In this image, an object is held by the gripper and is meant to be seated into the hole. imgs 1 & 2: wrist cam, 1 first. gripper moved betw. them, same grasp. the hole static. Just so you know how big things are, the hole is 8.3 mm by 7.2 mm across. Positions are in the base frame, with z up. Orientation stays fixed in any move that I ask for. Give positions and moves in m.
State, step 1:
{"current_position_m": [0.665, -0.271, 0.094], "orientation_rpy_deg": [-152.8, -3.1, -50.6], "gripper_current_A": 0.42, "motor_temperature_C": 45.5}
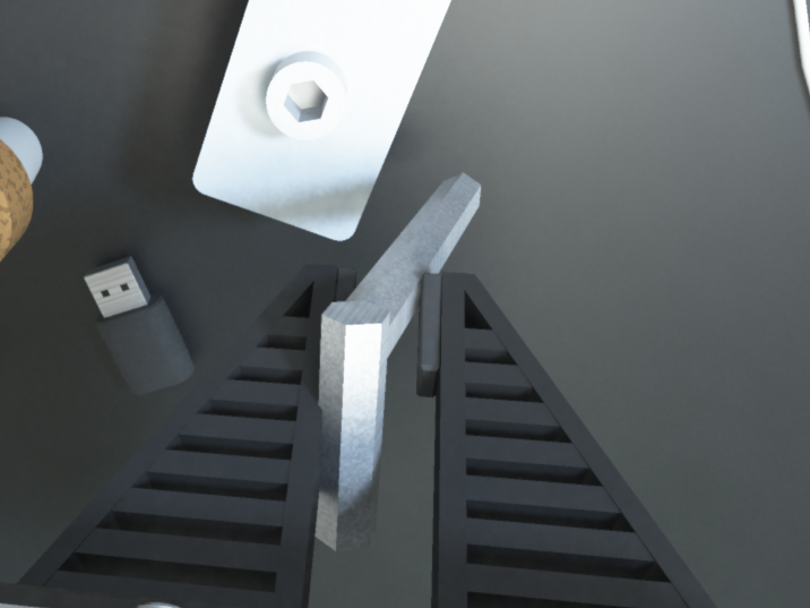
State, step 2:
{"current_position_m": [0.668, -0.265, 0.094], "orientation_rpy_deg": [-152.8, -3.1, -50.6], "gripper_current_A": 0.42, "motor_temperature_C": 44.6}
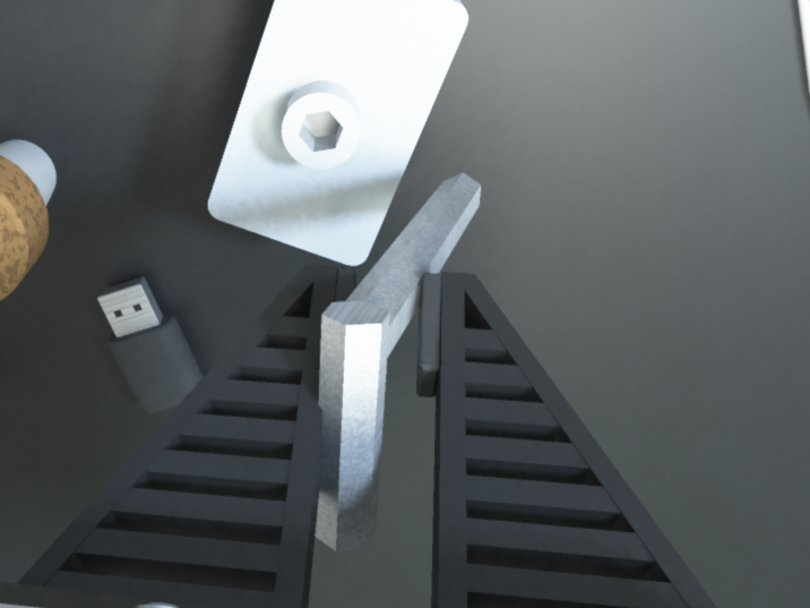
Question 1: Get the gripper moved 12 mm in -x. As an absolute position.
[0.656, -0.265, 0.094]
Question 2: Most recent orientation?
[-152.8, -3.1, -50.6]
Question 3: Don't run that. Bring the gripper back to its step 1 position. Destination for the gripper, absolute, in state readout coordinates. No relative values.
[0.665, -0.271, 0.094]
